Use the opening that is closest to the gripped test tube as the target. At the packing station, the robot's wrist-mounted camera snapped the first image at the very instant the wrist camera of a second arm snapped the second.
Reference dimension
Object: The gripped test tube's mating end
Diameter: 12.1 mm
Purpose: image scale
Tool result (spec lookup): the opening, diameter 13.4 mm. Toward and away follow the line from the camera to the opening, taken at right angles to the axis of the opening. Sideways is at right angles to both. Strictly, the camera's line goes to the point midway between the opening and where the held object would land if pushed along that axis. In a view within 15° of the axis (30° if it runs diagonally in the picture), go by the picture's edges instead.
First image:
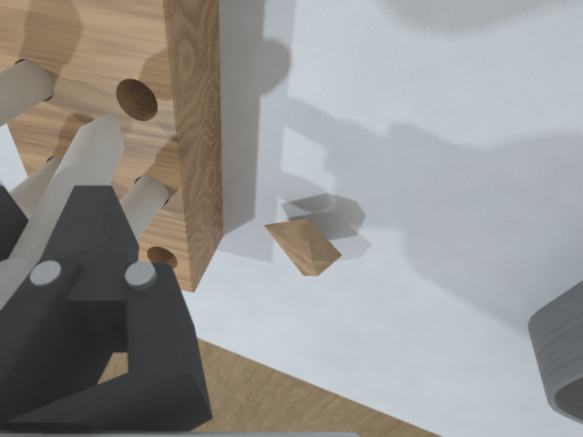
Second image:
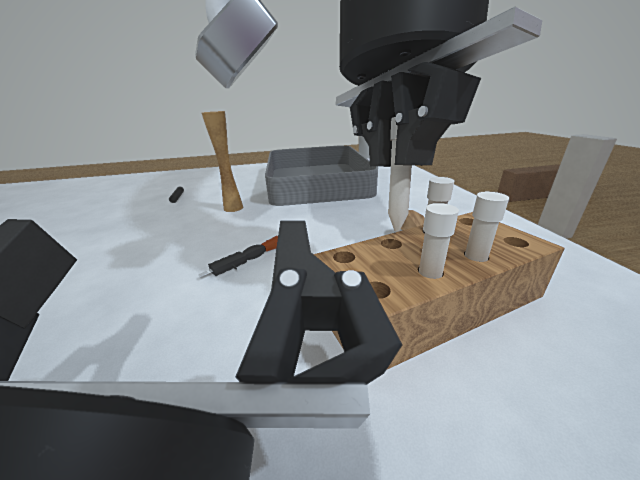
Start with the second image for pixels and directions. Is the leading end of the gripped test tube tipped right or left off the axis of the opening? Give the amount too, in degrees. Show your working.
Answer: Leading end at (396, 231)
30 mm back along its center line: (400, 182)
If it were straight, that would be at (401, 184)
The difference has a component of 1.7 px left
At about 1.77 px/mm, that's 1.7 / 1.77 = 1.0 mm
Its tail end leans asin(1.0 / 30) = 2° that way, so its leading end points right
Answer: 2° right
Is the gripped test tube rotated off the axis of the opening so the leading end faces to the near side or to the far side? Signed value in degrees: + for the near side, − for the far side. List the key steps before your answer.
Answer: Leading end at (396, 231)
30 mm back along its center line: (400, 182)
If it were straight, that would be at (401, 184)
The difference has a component of 4.1 px to the far side
At about 0.5 px/mm, that's 4.1 / 0.5 = 8.2 mm
Its tail end leans asin(8.2 / 30) = 16° that way, so its leading end points to the near side
Answer: 16
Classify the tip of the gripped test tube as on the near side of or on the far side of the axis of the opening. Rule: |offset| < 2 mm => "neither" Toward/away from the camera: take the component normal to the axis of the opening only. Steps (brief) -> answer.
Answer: The second image: leading end at (396, 231), opening at (391, 243)
The first image: leading end at (112, 117), opening at (136, 100)
Let g be the gap along the axis, d the offset away from the second image's camera, and s the offset to the right in the second image
s ≈ 2.6 mm
In the second image it looks 8.3 mm out along the axis: 0.87 g + 0.49 d = 8.3
In the first image it looks -0.6 mm across the axis (down is positive): 0.99 d + 0.15 s = -0.6
Solving: g = 10.1 mm, d = -1.0 mm
Answer: neither
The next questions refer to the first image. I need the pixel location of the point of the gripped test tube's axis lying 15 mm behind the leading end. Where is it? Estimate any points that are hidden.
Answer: (96, 151)
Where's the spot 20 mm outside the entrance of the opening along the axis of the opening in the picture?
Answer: (99, 131)
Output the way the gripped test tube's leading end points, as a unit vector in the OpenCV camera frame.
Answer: [0.00, -0.76, 0.65]
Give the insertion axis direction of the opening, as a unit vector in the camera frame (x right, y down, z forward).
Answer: [0.22, -0.62, 0.75]
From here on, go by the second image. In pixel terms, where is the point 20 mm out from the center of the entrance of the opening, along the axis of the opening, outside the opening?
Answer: (394, 215)
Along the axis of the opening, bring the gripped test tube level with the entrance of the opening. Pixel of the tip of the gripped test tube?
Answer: (395, 244)
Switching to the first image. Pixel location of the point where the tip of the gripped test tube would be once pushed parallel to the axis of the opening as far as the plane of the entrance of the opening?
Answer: (130, 103)
